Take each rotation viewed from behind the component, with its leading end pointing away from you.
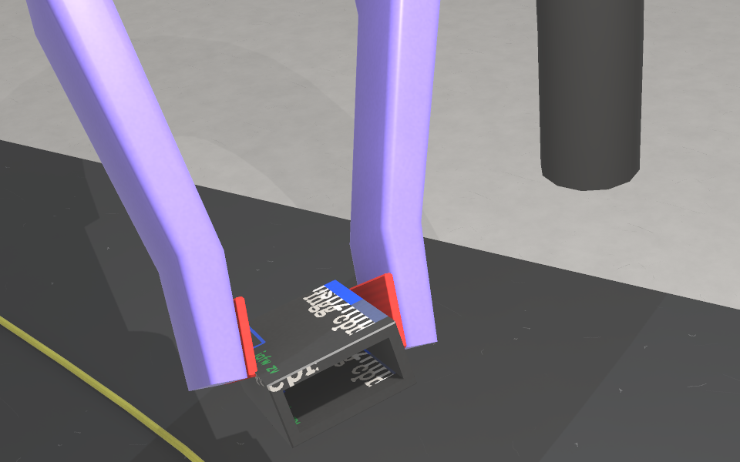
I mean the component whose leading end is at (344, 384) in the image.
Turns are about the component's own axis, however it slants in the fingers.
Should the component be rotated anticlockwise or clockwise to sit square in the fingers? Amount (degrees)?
Anticlockwise, 17 degrees
